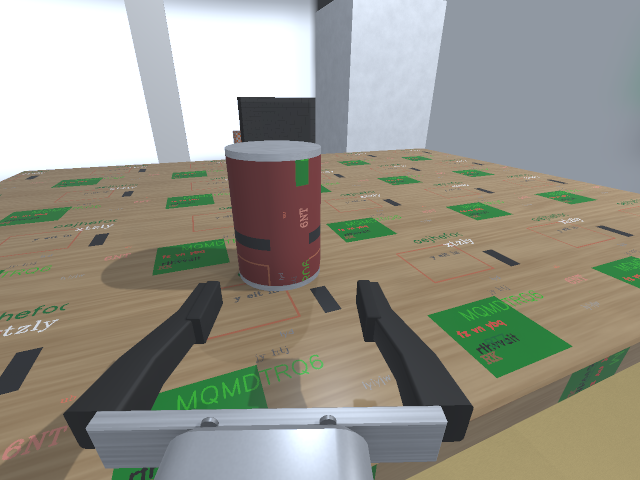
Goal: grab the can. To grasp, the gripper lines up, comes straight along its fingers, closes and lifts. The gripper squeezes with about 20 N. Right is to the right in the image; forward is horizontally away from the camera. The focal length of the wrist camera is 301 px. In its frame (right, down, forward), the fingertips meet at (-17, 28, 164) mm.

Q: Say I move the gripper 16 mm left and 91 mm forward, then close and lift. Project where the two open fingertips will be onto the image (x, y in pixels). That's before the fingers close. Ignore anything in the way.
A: (234, 228) and (324, 228)

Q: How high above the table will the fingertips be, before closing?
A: 48 mm

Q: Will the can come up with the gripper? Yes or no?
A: No
